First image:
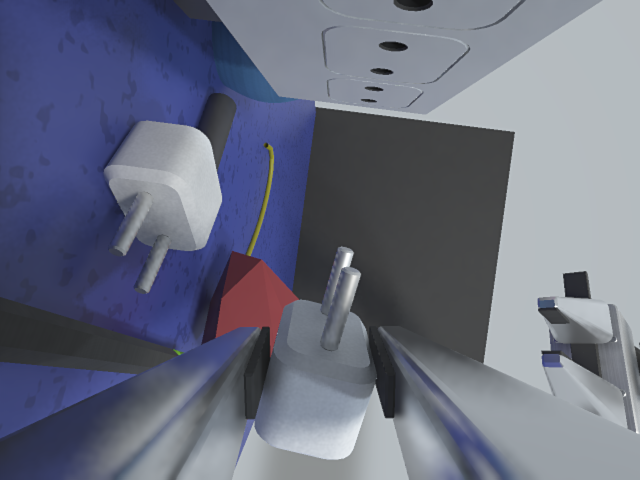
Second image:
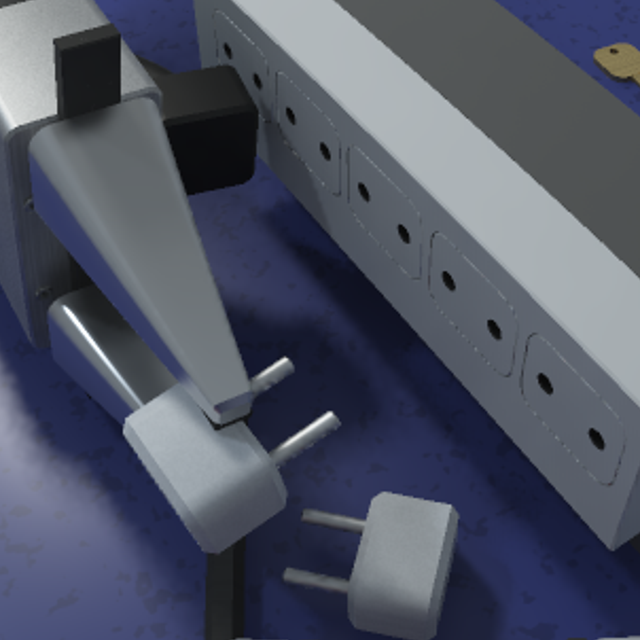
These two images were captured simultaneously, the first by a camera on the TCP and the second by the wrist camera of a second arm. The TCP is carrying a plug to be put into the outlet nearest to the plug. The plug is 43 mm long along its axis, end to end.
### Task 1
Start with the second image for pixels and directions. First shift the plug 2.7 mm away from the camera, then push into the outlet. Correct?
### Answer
No. That move goes the wrong way. Tilt the plug's back end 6° up in the image and 6° toward the camera, pivoting on its leading end. Twist it 3° counterclockwise, as seen from its back end. Move the plug 2.7 mm toward the camera. Then guide it straight in.
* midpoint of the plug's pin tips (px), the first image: (348, 258)
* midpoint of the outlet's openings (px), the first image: (386, 60)
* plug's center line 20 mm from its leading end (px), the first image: (326, 332)
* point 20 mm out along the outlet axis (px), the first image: (373, 151)
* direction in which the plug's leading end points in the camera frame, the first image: [0.26, -0.94, -0.21]
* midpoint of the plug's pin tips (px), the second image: (312, 390)
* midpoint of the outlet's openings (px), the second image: (471, 305)
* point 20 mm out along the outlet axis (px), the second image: (405, 340)
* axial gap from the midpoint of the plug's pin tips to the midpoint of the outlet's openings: 45.5 mm
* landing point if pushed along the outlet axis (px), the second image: (467, 307)
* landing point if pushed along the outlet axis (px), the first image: (377, 57)
